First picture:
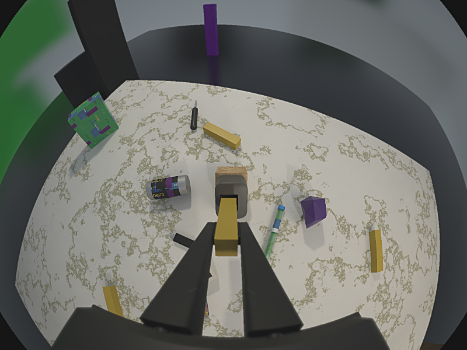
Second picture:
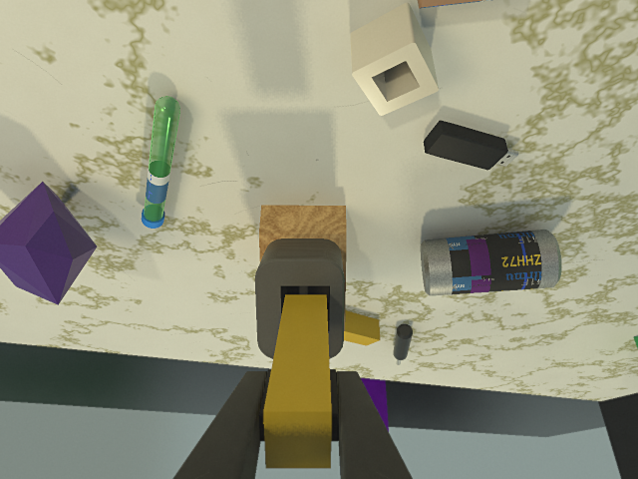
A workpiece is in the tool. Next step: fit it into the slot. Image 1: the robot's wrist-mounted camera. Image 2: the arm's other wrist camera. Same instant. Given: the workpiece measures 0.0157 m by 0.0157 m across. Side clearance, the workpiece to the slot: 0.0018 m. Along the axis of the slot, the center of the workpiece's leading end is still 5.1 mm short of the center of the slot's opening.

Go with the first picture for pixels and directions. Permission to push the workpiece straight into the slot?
Yes. It's lined up and straight, so push it straight in.
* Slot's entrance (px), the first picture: (229, 202)
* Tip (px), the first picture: (228, 204)
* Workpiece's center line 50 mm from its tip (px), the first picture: (227, 231)
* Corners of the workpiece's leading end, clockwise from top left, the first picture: (221, 198), (236, 198), (236, 211), (221, 211)
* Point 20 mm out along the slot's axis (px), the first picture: (228, 211)
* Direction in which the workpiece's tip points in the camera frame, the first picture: [0.00, -0.26, 0.96]
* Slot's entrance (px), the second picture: (305, 308)
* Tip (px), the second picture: (306, 314)
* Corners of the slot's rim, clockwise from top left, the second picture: (280, 285), (329, 286), (329, 331), (281, 331)
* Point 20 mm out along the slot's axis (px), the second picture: (303, 332)
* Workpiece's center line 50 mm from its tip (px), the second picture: (301, 389)
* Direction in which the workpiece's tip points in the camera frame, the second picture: [0.00, -0.26, 0.96]
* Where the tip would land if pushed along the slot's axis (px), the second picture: (306, 308)
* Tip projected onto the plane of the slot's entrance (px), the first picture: (228, 202)

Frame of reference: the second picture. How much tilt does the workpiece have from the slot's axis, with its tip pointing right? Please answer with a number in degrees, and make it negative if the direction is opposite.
0
